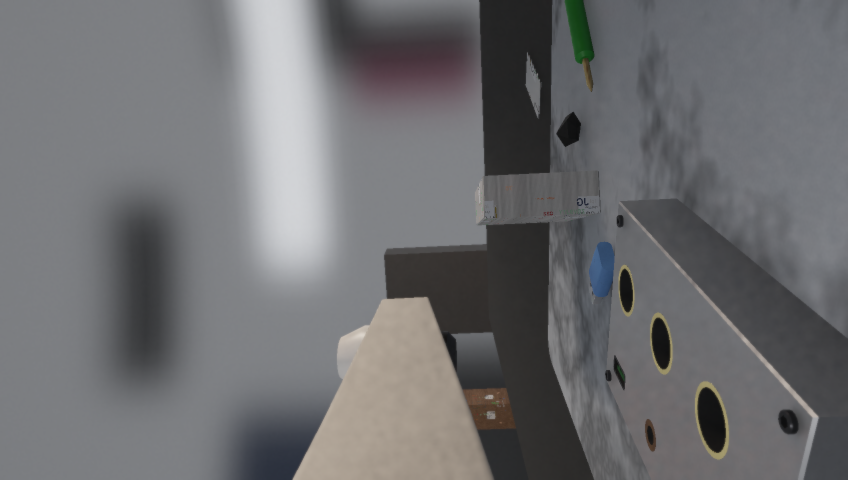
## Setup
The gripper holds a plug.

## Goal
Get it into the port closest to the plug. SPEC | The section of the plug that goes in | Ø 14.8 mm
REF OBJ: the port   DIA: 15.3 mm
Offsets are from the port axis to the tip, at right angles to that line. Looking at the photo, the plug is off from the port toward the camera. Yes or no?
Yes

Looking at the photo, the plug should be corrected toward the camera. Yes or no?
No

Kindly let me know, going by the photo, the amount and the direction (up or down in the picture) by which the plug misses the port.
Down, 1.6 mm

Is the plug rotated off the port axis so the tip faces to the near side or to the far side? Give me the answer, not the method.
Near side

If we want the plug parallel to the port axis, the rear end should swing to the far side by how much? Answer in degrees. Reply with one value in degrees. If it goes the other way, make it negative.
-4

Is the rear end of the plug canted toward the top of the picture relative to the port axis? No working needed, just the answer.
Yes

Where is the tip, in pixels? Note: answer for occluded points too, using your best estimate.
(455, 356)

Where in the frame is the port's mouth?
(660, 343)

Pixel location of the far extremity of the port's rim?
(652, 343)

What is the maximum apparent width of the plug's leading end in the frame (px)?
36 px

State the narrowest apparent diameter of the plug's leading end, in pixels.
2 px

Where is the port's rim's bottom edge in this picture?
(663, 369)

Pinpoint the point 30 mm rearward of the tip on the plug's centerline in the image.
(355, 357)

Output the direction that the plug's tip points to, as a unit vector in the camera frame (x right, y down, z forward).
[0.99, -0.03, -0.10]

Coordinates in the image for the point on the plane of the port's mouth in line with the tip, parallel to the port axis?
(664, 348)

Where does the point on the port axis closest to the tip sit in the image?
(455, 351)

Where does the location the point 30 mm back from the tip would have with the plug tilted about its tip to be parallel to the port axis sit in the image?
(354, 360)
